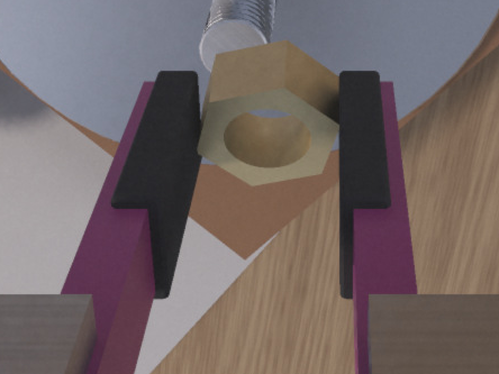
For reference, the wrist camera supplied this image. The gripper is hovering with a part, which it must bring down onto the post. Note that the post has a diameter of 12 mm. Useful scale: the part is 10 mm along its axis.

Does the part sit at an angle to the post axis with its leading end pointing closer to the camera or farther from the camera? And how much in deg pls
17° closer
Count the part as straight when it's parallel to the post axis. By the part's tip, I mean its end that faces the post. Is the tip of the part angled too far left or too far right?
Too far left
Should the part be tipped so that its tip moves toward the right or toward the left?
Its tip should move toward the right.
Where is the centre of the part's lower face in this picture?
(270, 89)
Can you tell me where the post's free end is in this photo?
(234, 52)
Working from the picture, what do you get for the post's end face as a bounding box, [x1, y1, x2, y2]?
[199, 21, 268, 82]
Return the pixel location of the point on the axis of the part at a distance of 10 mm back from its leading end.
(267, 138)
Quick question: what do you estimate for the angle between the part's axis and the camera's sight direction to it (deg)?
46
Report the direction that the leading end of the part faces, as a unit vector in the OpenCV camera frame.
[0.00, -0.64, 0.77]
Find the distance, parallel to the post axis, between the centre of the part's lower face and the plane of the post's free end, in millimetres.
13.0 mm
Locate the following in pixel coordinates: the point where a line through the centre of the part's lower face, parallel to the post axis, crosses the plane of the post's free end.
(275, 52)
